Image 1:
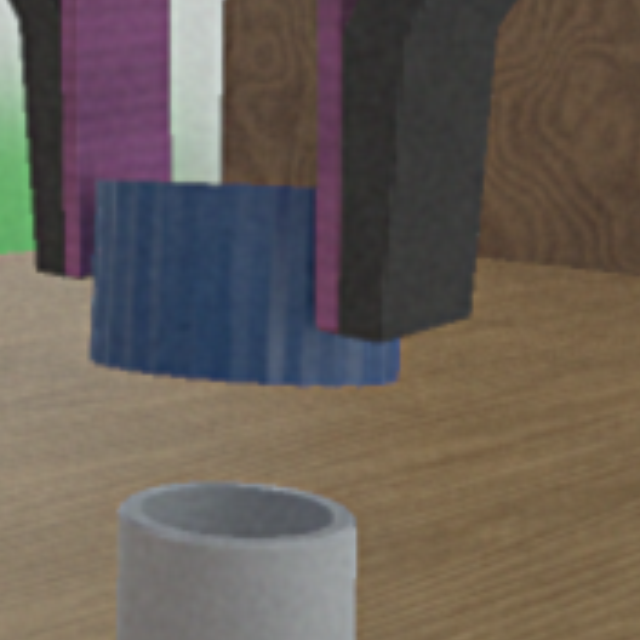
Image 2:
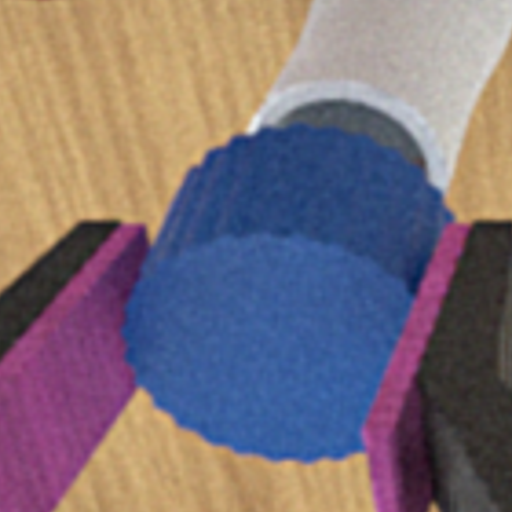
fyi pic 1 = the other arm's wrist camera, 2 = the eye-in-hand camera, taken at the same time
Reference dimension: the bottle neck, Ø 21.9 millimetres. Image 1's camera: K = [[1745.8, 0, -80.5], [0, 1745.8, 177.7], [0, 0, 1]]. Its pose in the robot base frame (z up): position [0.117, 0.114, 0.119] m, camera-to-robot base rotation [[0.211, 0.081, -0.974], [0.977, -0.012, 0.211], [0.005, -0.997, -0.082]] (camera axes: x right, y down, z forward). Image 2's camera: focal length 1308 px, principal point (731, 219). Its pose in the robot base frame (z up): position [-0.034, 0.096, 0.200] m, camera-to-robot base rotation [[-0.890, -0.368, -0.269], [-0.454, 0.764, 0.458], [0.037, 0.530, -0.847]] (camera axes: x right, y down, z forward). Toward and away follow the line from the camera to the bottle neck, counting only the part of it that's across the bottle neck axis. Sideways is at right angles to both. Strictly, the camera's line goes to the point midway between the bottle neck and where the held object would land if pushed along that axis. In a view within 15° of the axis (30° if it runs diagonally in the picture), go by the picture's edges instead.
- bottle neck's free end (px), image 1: (236, 510)
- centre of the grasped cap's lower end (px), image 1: (241, 368)
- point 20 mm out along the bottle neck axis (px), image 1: (240, 298)
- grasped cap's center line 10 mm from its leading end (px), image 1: (246, 261)
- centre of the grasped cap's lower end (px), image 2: (318, 241)
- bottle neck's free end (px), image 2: (346, 172)
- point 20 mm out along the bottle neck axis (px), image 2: (302, 275)
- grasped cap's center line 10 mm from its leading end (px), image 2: (300, 305)
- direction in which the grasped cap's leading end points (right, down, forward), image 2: [-0.08, -0.60, 0.80]
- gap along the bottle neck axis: 13.4 mm
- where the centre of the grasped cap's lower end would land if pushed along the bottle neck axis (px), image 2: (346, 174)
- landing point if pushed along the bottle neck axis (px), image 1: (238, 509)
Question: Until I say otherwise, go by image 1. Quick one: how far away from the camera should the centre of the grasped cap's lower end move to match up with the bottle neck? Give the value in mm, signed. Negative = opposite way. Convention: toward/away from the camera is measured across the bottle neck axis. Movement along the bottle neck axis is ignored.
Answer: -0.2
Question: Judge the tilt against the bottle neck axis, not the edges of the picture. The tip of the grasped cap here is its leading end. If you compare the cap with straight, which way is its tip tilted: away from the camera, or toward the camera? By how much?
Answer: Toward the camera, 6 degrees
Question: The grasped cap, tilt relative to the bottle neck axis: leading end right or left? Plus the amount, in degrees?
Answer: 1 degree left
